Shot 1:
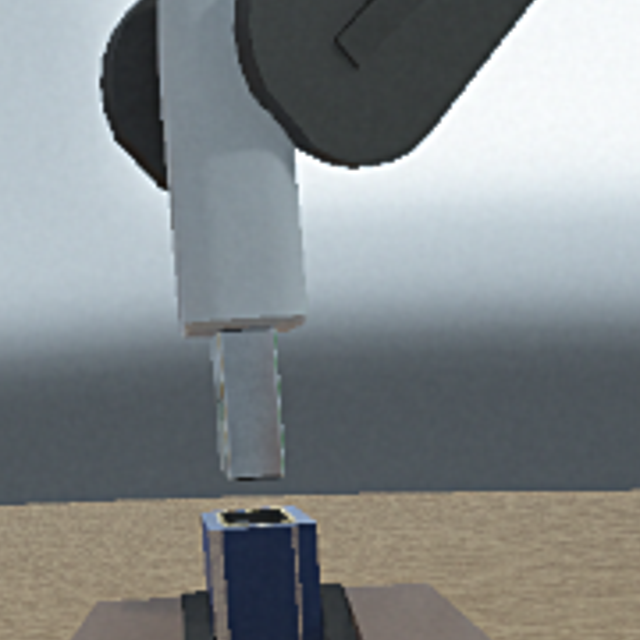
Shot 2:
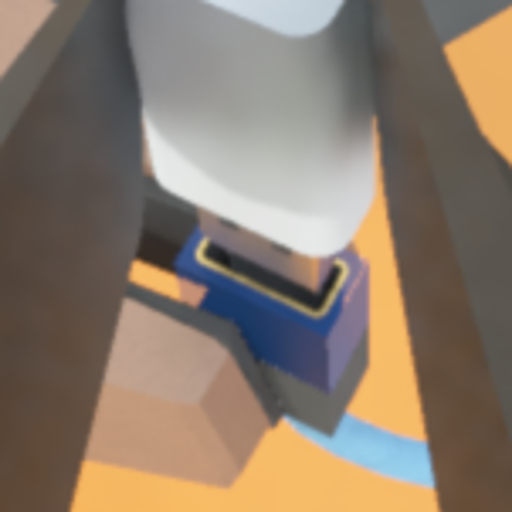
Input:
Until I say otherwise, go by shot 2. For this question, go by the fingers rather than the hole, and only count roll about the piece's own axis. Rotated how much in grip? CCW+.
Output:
-32°
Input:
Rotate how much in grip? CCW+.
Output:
+32°
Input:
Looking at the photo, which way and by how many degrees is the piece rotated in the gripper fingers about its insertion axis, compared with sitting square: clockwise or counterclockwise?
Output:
clockwise, 32°
